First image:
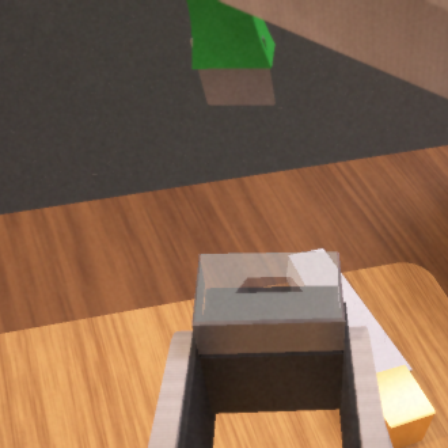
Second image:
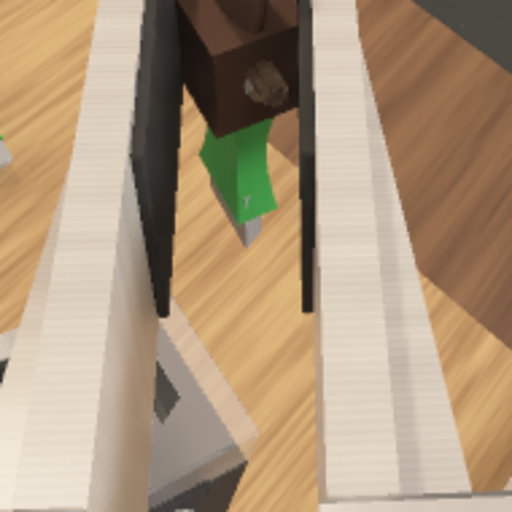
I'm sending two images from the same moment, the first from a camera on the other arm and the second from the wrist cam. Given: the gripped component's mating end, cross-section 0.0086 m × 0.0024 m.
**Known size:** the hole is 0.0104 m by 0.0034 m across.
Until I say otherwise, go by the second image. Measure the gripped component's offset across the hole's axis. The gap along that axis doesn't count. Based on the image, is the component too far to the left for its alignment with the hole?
No
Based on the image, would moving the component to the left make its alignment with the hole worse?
No
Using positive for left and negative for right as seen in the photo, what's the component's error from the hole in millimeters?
-3.7 mm
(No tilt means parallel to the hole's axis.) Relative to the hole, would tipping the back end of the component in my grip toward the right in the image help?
Yes
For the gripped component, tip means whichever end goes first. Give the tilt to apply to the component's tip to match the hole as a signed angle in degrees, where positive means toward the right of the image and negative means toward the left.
-11°
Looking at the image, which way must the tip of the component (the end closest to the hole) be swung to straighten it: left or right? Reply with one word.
left
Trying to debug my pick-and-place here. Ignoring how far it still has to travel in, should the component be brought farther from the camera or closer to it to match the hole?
Closer
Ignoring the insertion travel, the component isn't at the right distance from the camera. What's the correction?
Bring it closer to the camera.
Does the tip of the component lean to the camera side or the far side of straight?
It leans to the far side, by 4°.
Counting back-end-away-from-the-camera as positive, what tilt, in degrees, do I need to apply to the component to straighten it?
4 degrees
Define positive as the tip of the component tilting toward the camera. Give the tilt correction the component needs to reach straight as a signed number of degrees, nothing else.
4
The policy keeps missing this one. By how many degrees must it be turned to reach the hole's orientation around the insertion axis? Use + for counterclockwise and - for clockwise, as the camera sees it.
6°
